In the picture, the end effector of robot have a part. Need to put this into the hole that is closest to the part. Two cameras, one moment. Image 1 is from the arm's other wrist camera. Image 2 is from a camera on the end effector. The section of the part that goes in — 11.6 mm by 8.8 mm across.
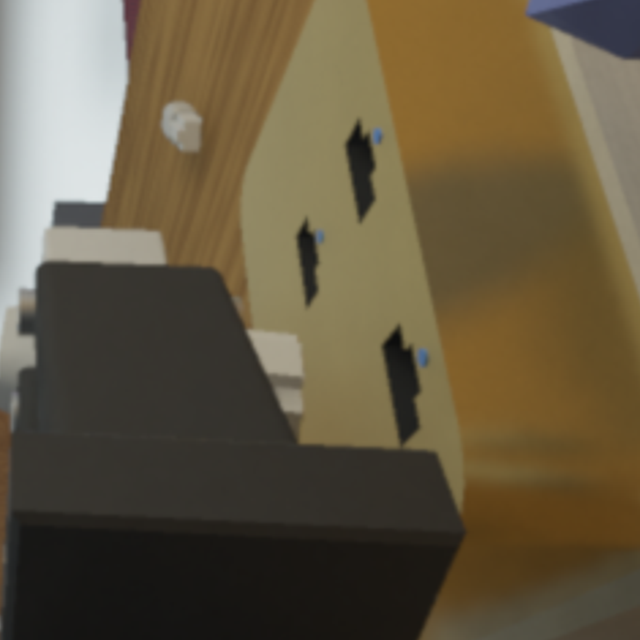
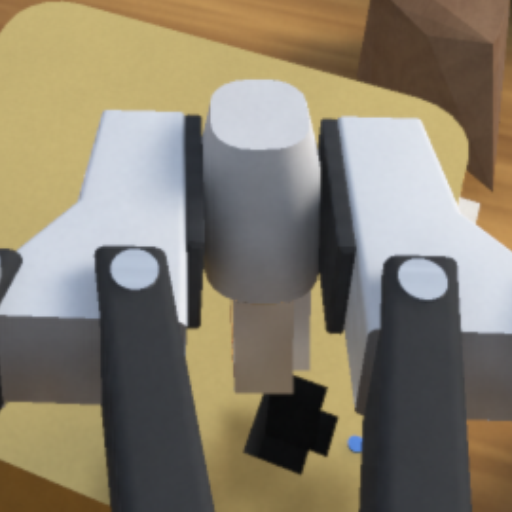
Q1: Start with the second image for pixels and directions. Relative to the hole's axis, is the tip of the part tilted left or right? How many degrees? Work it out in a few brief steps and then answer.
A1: Tip at [260, 354]
30 mm back along its center line: [259, 152]
If it were straight, that would be at [277, 181]
The difference has a component of 22.1 px left
At about 9.5 px/mm, that's 22.1 / 9.5 = 2.3 mm
Its back end leans asin(2.3 / 30) = 4° that way, so its tip points right
Answer: 4 degrees right
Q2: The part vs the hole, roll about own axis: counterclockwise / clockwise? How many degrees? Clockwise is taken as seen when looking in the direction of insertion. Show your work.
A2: Across its tip, its midline runs from [223, 354] to [298, 354]
Matched to the hole, that would run from [225, 344] to [296, 365]
So it's rolled about 20° counterclockwise
Answer: 20 degrees counterclockwise
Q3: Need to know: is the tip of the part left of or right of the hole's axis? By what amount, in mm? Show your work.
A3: Tip at [260, 354], hole at [286, 419]
Gap along the axis ≈ 10.7 mm
Pushed straight in, it lands at [255, 407]
Its miss has a component of 32.0 px left
Scale that way ≈ 8.32 px/mm
Offset = 32.0 / 8.32 = 3.8 mm
Answer: 3.8 mm left
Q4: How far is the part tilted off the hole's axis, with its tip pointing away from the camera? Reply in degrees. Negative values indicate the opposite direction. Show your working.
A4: If it were straight, the part would be seen about 34° from end-on
It's seen about 42° from end-on
Its back end leans 42 - 34 = 8° away from the camera, so its tip points towards the camera
Answer: -8
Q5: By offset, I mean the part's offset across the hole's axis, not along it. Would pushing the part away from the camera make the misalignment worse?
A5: Yes
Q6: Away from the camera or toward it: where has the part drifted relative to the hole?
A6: Away from it
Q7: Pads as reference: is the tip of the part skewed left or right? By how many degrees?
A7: 3 degrees right
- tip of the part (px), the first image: [298, 391]
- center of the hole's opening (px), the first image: [400, 384]
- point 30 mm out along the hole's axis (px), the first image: [138, 373]
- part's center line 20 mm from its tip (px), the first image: [127, 371]
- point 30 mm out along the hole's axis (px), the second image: [305, 259]
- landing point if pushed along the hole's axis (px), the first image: [389, 395]
